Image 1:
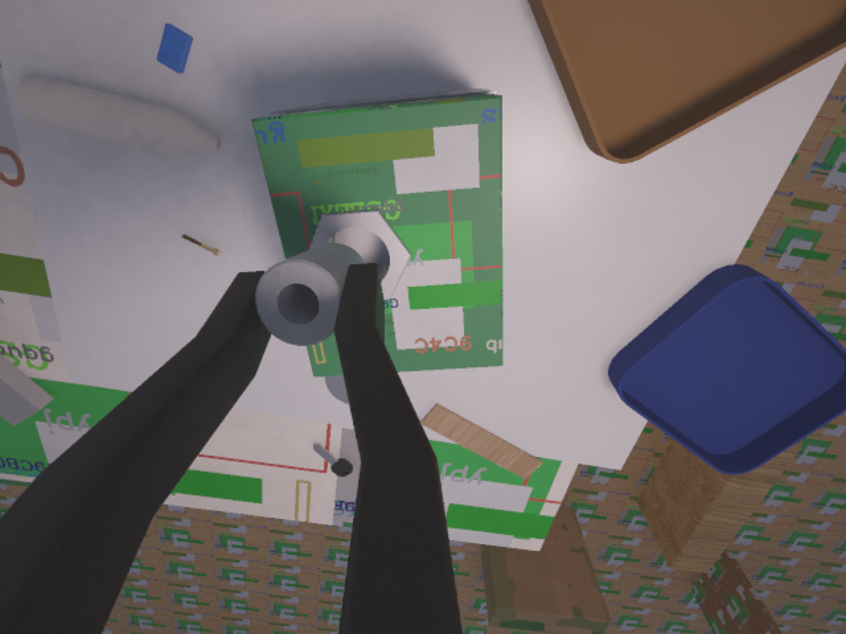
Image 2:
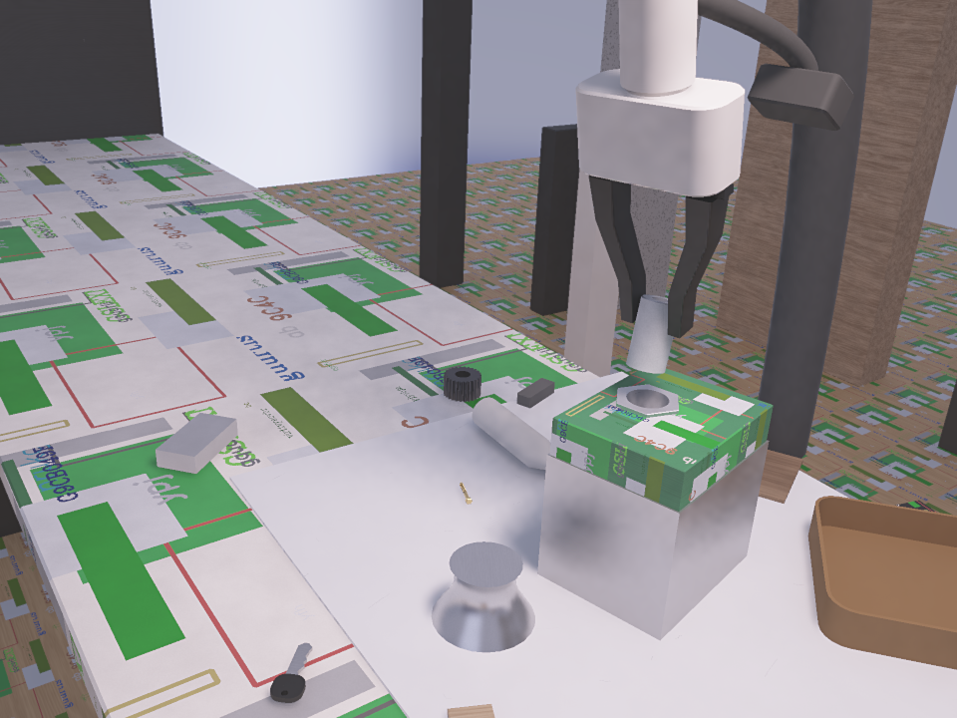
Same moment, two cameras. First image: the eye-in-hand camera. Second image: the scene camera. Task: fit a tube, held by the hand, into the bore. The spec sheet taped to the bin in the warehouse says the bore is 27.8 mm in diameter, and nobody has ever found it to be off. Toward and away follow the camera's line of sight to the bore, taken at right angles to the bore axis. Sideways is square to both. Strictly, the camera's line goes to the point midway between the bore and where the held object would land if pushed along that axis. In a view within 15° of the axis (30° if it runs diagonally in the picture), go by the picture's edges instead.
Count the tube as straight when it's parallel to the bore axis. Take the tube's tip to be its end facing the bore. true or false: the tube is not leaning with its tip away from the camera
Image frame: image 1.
false
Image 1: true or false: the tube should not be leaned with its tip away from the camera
true
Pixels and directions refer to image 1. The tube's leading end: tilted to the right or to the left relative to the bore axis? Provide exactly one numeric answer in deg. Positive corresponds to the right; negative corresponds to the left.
6.8
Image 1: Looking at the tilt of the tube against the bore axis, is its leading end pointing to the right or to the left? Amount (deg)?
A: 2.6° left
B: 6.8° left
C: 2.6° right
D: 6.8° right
D
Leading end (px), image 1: (335, 276)
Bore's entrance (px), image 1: (357, 259)
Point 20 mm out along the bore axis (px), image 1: (349, 277)
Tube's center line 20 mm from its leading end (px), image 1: (321, 286)
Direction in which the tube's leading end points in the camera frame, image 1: [0.04, -0.26, 0.96]
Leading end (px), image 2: (645, 367)
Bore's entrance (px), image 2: (647, 398)
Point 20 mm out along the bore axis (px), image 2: (651, 370)
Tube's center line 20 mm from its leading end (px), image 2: (652, 337)
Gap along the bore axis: 20.2 mm
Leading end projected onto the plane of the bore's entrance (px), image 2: (642, 395)
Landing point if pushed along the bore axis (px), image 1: (344, 257)
